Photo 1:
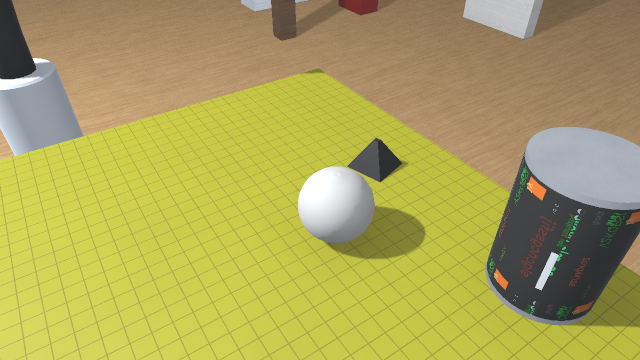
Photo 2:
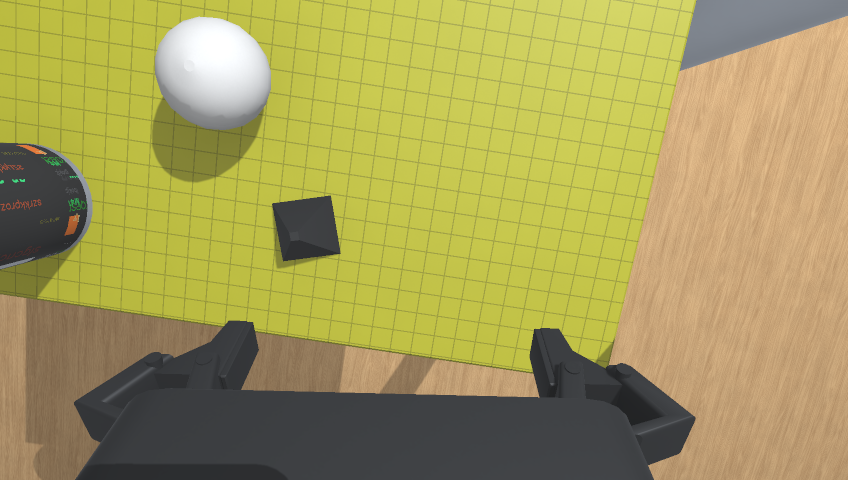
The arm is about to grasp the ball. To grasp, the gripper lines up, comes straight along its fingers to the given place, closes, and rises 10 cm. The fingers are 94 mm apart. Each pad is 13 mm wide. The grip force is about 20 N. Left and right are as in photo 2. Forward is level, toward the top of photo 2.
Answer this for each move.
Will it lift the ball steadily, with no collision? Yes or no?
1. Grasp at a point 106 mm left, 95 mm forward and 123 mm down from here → Yes
